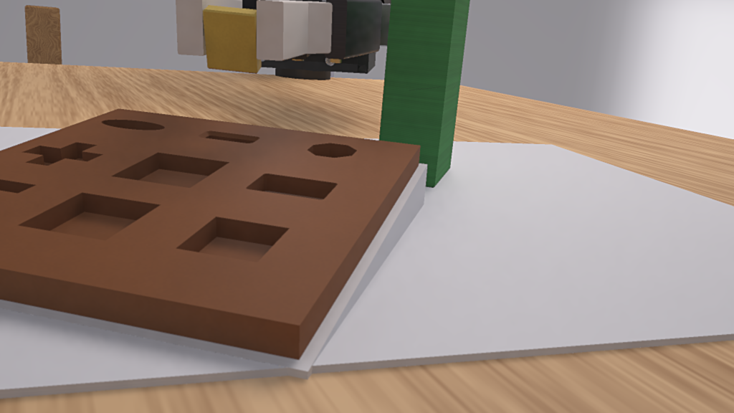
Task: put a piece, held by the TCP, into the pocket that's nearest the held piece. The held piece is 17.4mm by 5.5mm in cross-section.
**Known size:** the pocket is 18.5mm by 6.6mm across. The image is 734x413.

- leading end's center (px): (234, 68)
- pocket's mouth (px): (229, 137)
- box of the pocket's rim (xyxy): [200, 131, 256, 142]
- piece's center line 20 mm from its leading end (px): (231, 10)
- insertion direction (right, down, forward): [-0.05, 0.93, 0.37]
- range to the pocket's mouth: 23.8 cm
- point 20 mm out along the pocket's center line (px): (227, 81)
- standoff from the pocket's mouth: 24.5 mm
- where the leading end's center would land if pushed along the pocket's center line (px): (236, 138)
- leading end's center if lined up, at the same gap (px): (227, 67)

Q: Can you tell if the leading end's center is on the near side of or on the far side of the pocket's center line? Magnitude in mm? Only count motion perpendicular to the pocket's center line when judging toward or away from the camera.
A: near side, 1.3 mm

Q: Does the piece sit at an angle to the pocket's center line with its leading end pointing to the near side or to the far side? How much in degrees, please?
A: far side, 13°

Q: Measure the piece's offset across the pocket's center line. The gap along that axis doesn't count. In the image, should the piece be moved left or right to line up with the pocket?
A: Left

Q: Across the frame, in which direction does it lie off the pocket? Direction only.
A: right

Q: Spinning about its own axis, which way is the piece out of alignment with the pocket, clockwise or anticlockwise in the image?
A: It's out anticlockwise.

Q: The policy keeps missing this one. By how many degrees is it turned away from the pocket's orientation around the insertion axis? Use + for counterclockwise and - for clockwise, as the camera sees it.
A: 8°

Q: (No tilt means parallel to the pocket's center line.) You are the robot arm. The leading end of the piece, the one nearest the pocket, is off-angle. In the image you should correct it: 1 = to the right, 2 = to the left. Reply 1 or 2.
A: 2
